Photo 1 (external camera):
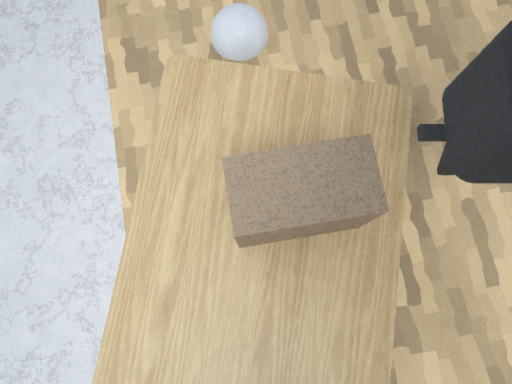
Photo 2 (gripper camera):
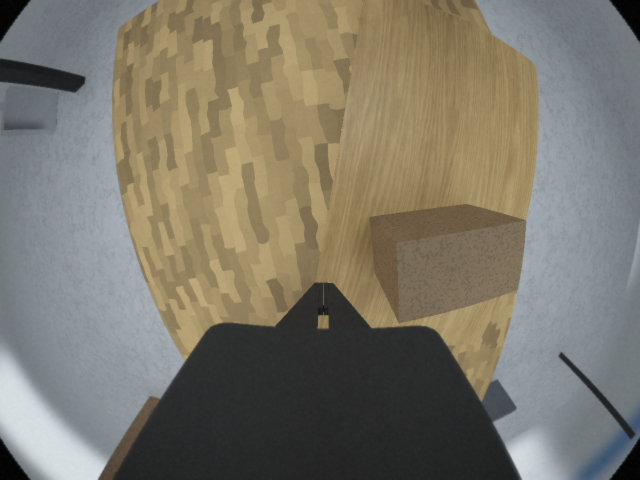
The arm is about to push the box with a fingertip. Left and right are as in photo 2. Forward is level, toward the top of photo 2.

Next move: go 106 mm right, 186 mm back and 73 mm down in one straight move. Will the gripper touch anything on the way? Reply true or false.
false
